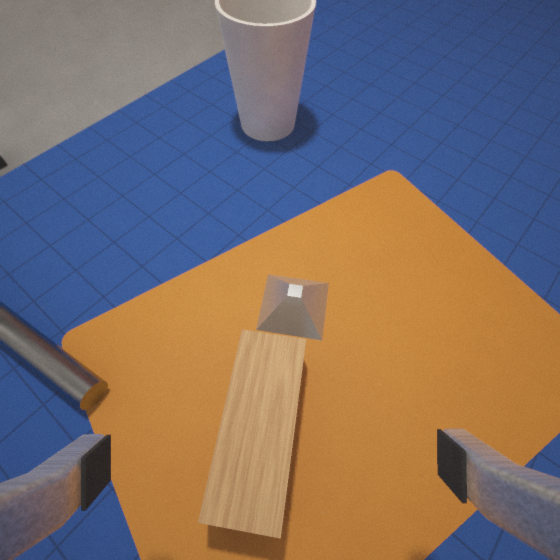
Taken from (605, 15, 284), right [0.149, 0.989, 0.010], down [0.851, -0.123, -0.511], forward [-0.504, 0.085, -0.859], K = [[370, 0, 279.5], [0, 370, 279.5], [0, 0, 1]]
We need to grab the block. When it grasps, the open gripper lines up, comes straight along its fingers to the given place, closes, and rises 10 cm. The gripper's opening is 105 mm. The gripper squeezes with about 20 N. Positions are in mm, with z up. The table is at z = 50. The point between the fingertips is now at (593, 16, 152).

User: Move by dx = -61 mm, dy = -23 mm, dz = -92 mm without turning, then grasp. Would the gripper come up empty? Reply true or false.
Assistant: false
